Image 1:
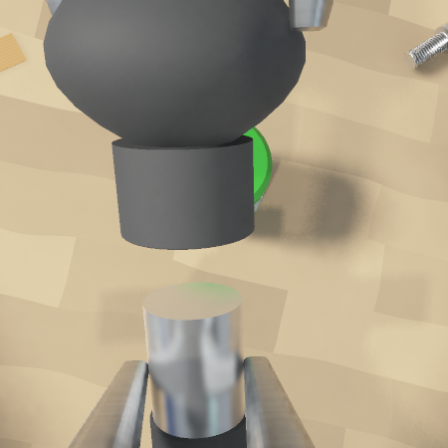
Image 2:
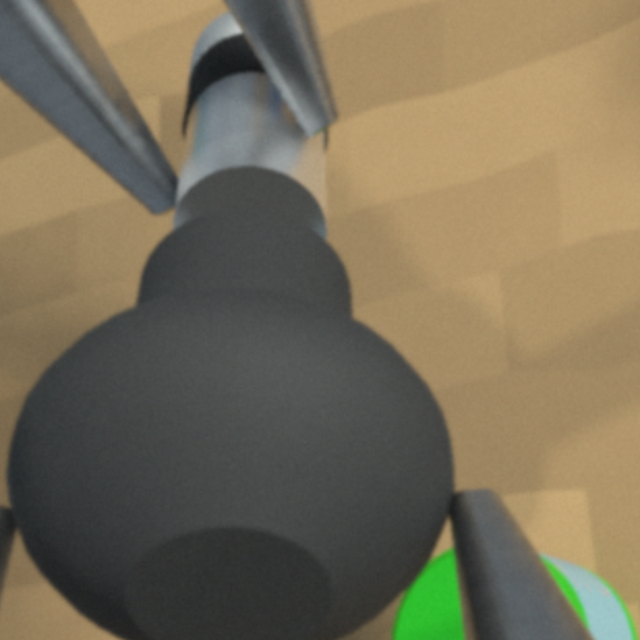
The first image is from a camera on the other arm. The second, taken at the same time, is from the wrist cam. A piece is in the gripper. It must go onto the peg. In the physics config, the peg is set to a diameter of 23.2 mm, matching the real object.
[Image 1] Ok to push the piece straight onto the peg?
Yes. It's lined up and straight, so guide it straight on.

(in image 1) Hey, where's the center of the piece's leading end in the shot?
[188, 230]

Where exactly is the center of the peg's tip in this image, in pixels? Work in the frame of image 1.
[192, 299]

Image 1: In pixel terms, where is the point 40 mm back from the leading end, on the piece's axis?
[177, 36]

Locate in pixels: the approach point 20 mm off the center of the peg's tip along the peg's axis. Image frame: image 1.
[188, 216]

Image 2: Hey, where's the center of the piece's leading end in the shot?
[246, 296]

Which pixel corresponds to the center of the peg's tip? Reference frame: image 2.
[250, 232]

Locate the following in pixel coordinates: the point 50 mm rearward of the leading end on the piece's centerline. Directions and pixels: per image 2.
[231, 570]

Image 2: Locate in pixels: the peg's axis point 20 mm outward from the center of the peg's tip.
[245, 311]

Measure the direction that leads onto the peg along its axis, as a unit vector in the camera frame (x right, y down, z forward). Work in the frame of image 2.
[-0.08, -0.61, 0.79]

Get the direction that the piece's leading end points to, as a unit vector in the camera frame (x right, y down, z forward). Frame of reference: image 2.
[-0.08, -0.61, 0.79]

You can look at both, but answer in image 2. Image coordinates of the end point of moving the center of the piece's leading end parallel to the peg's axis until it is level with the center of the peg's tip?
[250, 231]

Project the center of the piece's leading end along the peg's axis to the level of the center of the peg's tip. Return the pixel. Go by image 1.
[192, 299]

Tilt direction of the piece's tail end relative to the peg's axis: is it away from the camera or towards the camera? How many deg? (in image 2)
0 degrees

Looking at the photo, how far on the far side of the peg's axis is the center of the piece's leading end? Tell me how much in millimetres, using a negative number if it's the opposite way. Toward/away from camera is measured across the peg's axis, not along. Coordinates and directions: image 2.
-0.1
